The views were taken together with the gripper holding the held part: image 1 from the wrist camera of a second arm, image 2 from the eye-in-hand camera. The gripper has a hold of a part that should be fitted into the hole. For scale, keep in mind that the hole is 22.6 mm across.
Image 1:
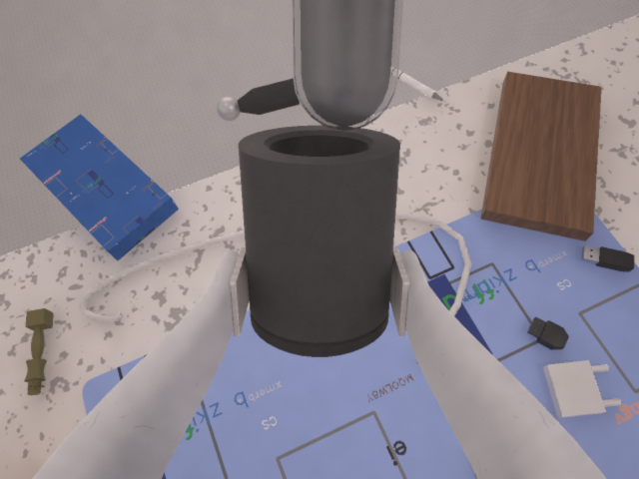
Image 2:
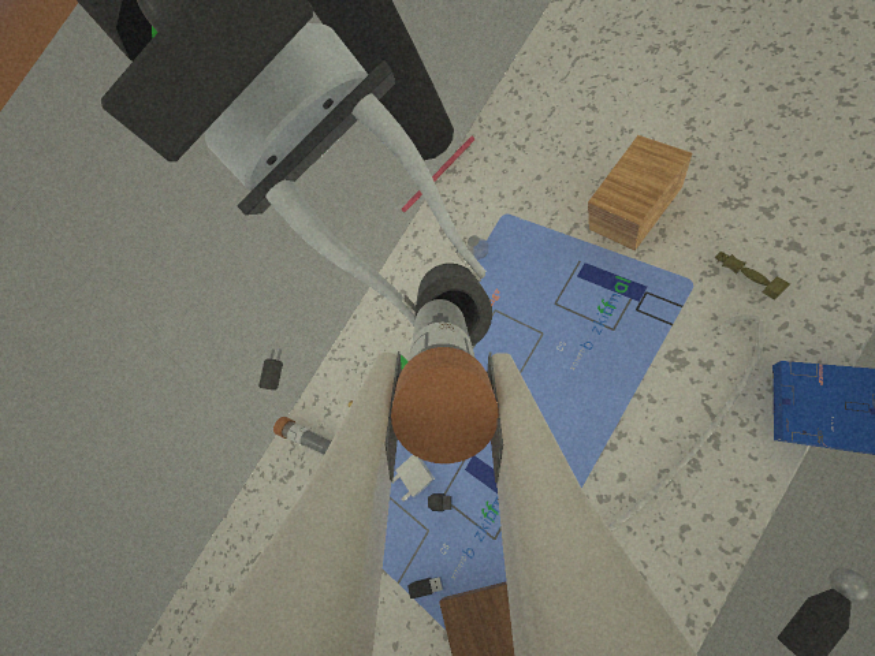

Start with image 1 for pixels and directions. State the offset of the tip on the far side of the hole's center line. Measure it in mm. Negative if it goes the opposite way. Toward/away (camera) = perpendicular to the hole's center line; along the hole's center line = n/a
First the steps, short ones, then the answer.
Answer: Image 1: tip at (344, 128), hole at (319, 141)
Image 2: tip at (439, 318), hole at (453, 314)
Let g be the gap along the axis, d the offset away from image 1's camera, and s the offset to the right in image 1
s ≈ 5.4 mm
In image 1 it looks 2.8 mm out along the axis: 0.97 g + 0.23 d - 0.01 s = 2.8
In image 2 it looks 0.1 mm out along the axis: 0.26 g + 0.86 d + 0.44 s = 0.1
Solving: g = 3.8 mm, d = -3.8 mm
Final answer: -3.8
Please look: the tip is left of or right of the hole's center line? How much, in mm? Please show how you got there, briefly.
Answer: Tip at (344, 128), hole at (319, 141)
Gap along the axis ≈ 3.8 mm
Pushed straight in, it lands at (343, 146)
Its miss has a component of 24.7 px right
Scale that way ≈ 4.56 px/mm
Offset = 24.7 / 4.56 = 5.4 mm
Final answer: 5.4 mm right
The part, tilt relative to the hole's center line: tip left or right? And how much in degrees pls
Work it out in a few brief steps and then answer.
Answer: Tip at (344, 128)
20 mm back along its center line: (346, 25)
If it were straight, that would be at (346, 25)
The difference has a component of 0.5 px right
At about 5.12 px/mm, that's 0.5 / 5.12 = 0.1 mm
Its rear end leans asin(0.1 / 20) = 0° that way
Final answer: 0°
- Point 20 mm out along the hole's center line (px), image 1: (319, 45)
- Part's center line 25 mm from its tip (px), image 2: (440, 334)
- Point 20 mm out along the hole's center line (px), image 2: (456, 327)
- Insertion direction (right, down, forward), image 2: [-0.01, -0.28, 0.96]
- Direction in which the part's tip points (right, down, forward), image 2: [-0.01, -0.28, 0.96]
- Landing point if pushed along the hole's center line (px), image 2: (439, 315)
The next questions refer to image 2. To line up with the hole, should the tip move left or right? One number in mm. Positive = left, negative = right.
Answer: -6.6
